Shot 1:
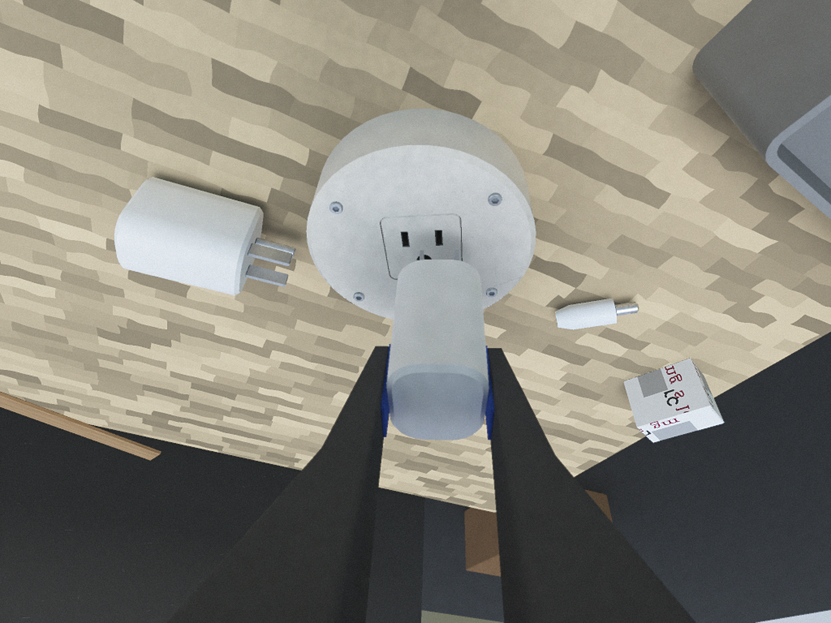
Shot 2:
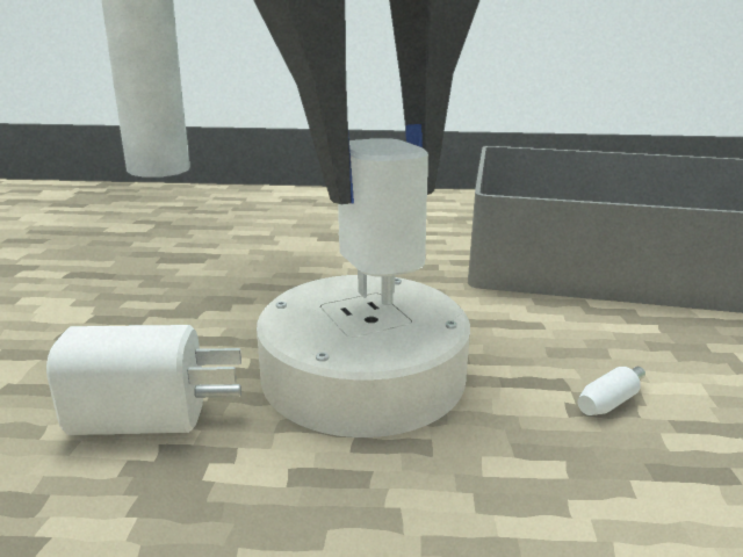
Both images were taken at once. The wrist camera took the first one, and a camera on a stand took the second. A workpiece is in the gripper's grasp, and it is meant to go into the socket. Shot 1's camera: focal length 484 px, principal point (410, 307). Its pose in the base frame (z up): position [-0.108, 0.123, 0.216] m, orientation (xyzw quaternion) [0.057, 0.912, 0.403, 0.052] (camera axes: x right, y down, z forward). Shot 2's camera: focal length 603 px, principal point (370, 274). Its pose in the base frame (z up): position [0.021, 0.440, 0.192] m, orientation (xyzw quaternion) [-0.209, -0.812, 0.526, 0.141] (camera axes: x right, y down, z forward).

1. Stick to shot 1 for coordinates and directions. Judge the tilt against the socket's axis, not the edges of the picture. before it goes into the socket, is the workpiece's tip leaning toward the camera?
no
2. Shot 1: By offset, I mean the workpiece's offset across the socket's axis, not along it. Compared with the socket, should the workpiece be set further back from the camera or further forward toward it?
Further forward
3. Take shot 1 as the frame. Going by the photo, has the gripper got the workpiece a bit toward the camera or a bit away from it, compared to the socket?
A bit away from the camera, 2.2 mm.
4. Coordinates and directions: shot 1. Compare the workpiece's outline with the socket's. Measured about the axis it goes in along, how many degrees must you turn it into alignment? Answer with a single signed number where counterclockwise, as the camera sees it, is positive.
+4 degrees
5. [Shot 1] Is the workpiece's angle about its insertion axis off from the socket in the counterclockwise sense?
No.
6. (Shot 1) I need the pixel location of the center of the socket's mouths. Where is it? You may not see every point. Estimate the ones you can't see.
(423, 249)
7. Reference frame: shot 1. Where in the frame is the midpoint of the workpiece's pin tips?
(439, 266)
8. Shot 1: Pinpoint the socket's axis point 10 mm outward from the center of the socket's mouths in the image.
(422, 266)
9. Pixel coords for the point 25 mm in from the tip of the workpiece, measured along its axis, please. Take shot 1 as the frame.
(438, 314)
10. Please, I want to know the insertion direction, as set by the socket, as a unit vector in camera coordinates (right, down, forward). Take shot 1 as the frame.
[0.05, -0.74, 0.67]
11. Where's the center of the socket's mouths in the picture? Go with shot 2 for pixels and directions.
(365, 313)
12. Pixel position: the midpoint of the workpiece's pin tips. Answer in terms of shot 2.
(381, 297)
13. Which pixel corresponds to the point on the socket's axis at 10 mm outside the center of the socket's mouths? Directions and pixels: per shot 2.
(365, 292)
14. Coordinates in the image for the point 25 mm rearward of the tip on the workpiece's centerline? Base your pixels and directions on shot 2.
(381, 240)
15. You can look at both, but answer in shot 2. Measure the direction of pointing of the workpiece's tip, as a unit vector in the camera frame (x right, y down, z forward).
[0.01, 0.93, 0.37]
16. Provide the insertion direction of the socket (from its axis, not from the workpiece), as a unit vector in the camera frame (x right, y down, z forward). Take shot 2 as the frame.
[-0.01, 0.91, 0.41]
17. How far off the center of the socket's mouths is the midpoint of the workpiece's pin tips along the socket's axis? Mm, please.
7.4 mm
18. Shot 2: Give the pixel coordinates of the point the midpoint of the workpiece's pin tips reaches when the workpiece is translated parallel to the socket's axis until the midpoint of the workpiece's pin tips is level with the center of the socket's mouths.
(381, 313)
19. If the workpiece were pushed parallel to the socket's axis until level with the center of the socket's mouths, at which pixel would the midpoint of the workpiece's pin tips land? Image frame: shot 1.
(439, 253)
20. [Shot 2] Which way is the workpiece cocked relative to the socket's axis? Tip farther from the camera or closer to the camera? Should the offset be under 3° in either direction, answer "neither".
neither
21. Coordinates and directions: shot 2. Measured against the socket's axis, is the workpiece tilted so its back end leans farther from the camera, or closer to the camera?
farther
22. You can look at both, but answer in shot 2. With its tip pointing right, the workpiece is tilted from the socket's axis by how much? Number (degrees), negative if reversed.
1
